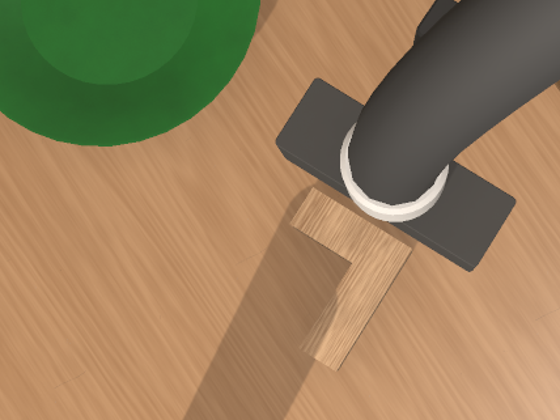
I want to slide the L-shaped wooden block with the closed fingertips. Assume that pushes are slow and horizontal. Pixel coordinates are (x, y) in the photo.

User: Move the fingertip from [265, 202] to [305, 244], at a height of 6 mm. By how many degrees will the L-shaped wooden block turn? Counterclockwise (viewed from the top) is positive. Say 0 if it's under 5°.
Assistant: 0
